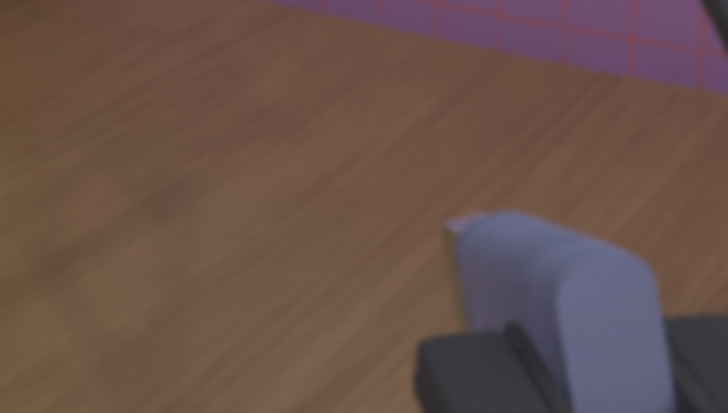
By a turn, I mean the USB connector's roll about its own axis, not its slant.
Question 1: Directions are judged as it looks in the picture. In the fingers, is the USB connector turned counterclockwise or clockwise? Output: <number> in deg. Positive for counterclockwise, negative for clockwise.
11
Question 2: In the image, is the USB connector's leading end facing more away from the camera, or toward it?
Away
